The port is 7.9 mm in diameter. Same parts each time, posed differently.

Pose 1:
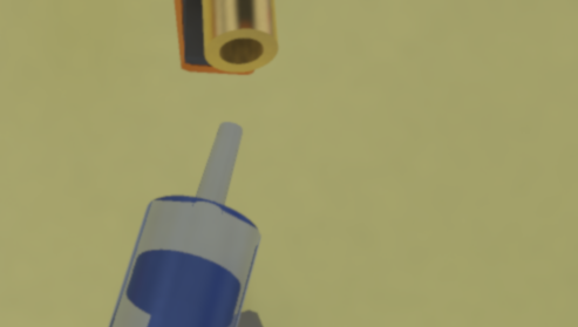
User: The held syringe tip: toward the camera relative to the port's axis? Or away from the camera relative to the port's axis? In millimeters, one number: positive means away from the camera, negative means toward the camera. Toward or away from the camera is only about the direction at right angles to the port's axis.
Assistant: +1.7
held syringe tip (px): (231, 128)
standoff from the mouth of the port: 14.4 mm

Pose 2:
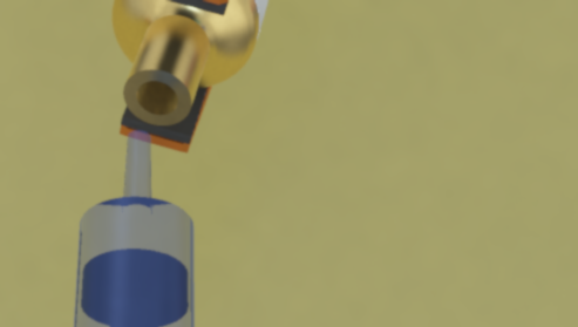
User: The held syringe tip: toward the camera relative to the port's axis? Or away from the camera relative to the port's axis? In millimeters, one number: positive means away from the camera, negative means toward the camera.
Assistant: +2.9
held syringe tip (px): (139, 137)
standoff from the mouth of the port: 8.3 mm

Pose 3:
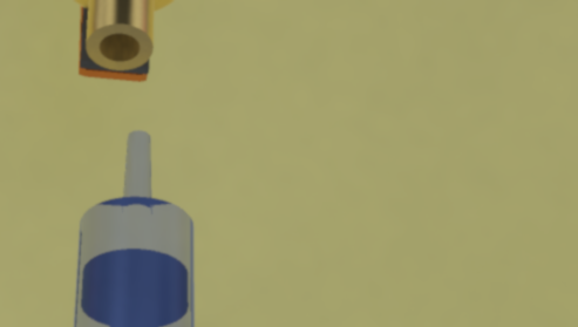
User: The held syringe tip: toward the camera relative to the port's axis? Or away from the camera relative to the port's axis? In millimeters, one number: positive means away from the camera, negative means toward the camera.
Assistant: +0.1
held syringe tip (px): (139, 137)
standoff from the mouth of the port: 20.9 mm
